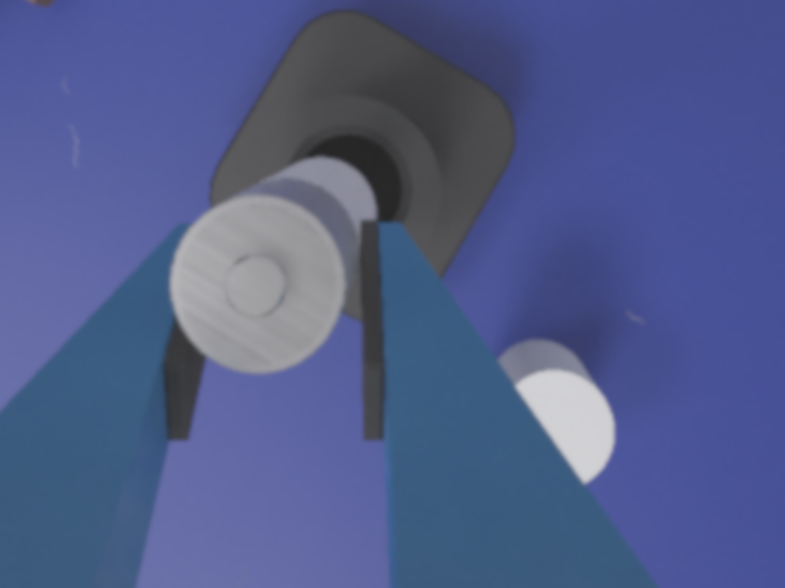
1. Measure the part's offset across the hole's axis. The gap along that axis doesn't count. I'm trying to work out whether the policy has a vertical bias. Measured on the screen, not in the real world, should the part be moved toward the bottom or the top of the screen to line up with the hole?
Top
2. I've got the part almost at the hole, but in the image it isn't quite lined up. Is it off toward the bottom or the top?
bottom
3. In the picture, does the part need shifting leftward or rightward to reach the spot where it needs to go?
It needs shifting rightward.
